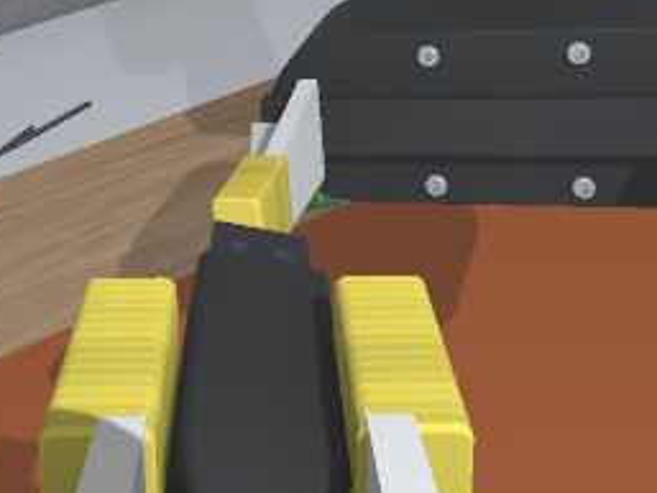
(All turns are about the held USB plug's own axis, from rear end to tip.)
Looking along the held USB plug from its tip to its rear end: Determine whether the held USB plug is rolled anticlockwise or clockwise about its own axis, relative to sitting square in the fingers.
Anticlockwise
